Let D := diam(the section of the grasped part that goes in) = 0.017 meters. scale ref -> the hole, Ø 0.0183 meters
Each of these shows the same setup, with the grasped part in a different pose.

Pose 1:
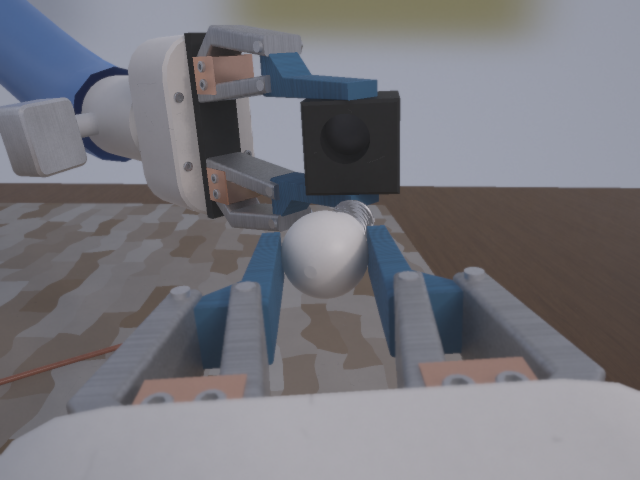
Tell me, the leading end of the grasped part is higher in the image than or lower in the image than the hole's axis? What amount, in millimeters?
29.8 mm lower
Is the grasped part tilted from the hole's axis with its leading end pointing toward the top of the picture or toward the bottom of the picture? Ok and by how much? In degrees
1° up
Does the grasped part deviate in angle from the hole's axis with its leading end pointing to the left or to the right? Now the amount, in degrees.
12° right
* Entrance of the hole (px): [344, 139]
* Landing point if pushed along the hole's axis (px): [353, 217]
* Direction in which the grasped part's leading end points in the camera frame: [0.32, -0.34, 0.89]

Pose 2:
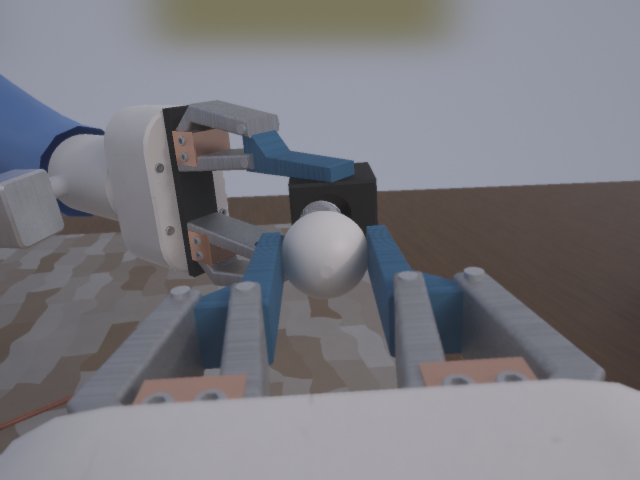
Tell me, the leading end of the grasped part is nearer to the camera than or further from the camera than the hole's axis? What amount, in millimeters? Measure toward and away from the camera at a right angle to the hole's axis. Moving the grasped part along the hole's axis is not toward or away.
2.9 mm nearer
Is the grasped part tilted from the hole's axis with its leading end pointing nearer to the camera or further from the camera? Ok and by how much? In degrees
0°
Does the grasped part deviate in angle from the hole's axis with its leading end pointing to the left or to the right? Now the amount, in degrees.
1° left
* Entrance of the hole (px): [329, 215]
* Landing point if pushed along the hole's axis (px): [320, 209]
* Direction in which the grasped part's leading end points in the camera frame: [-0.03, -0.33, 0.94]

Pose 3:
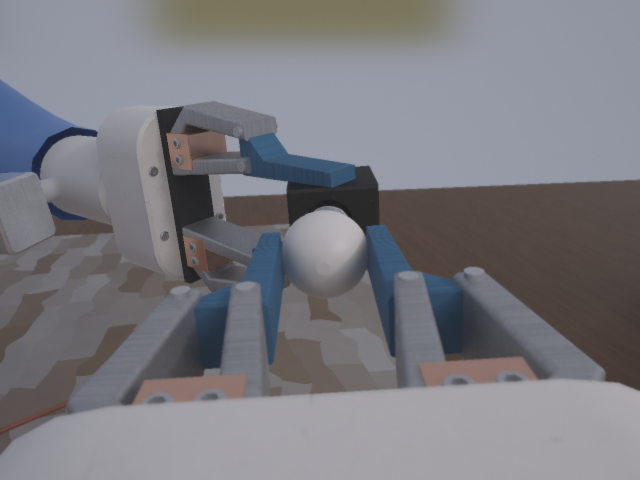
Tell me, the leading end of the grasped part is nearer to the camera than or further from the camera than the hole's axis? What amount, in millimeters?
0.3 mm nearer
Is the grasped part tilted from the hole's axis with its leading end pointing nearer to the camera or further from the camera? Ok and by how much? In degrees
4° further
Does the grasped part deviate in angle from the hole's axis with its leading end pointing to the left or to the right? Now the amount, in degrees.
3° right
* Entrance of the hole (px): [329, 221]
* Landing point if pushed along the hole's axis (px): [328, 221]
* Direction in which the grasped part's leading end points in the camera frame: [0.06, -0.27, 0.96]

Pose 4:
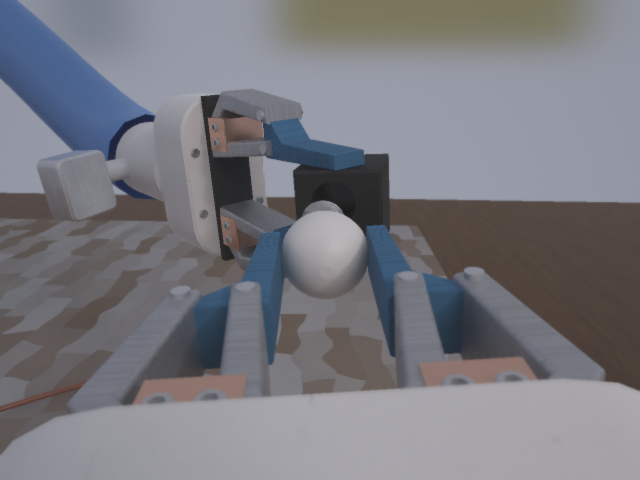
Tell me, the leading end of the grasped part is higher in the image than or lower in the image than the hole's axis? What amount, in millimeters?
3.0 mm lower
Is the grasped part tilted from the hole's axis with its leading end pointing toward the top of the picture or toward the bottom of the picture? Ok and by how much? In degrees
0°
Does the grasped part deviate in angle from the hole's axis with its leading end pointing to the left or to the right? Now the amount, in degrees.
12° left
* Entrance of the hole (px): [332, 204]
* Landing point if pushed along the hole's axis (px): [329, 211]
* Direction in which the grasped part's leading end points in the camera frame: [-0.01, -0.33, 0.94]

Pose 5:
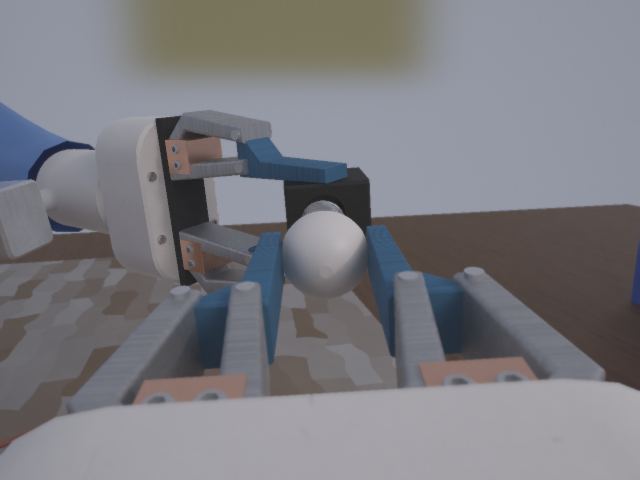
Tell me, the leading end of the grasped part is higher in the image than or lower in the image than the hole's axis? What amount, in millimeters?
3.0 mm higher
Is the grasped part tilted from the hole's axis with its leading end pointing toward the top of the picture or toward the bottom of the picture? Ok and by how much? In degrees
3° up
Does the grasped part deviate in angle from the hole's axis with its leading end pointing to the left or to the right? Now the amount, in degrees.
2° right
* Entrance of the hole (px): [324, 216]
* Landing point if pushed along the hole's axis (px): [319, 209]
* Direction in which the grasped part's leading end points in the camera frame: [-0.01, -0.33, 0.94]

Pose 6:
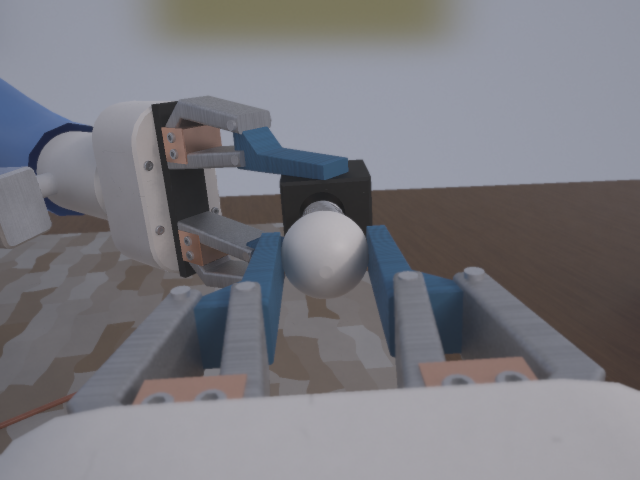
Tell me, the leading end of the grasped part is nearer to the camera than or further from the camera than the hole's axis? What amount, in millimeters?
0.0 mm
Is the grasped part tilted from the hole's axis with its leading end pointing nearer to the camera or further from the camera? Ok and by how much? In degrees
0°
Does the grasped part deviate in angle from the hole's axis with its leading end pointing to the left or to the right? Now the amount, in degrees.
0°
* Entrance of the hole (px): [322, 214]
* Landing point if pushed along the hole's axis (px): [322, 214]
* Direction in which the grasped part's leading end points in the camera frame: [-0.01, -0.33, 0.94]

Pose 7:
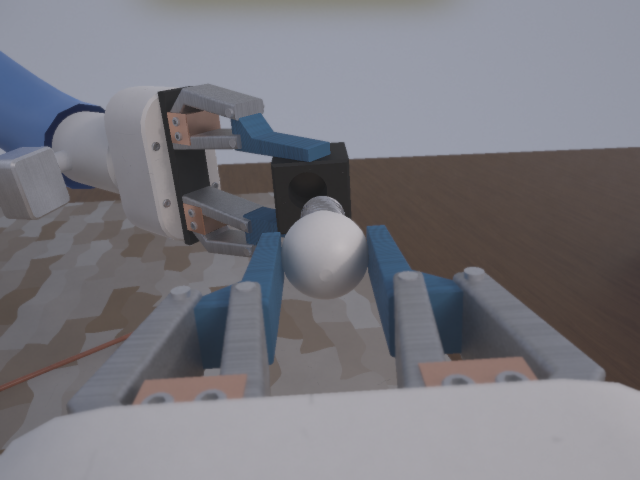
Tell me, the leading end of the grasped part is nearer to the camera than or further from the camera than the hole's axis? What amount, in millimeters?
5.0 mm nearer
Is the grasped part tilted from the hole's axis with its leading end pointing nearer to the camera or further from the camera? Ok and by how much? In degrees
0°
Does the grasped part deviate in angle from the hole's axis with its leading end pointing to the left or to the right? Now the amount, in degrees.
0°
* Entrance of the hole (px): [307, 191]
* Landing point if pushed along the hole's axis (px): [320, 180]
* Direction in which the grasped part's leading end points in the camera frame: [-0.01, -0.39, 0.92]

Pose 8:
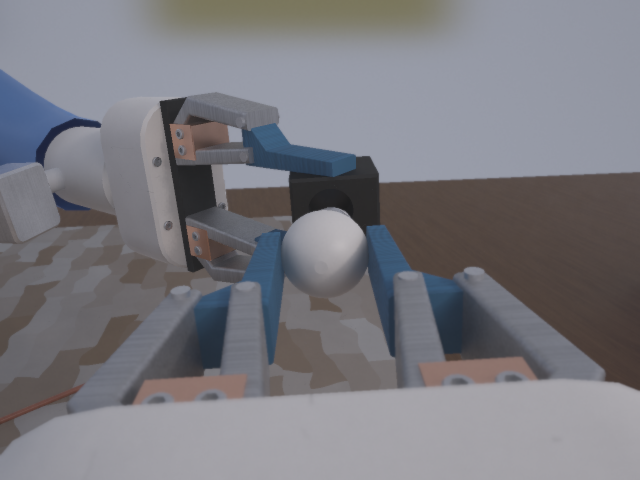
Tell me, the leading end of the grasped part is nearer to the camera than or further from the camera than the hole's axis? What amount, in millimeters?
3.1 mm further
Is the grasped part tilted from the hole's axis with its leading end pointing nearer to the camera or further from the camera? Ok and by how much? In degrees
6° further
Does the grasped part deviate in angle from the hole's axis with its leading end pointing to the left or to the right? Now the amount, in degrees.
5° right
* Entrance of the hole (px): [330, 210]
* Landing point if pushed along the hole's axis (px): [330, 218]
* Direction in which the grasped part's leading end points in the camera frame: [0.10, -0.25, 0.96]
